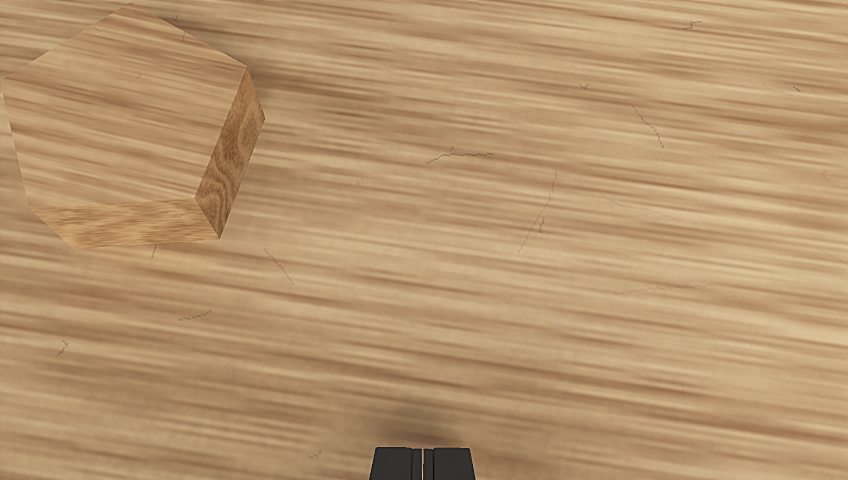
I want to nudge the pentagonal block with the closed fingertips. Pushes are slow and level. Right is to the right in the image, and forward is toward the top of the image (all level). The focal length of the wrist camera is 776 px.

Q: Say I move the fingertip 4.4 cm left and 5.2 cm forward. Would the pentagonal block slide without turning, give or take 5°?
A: Yes.

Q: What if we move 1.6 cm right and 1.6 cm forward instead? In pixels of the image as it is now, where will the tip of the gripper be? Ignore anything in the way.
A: (523, 373)
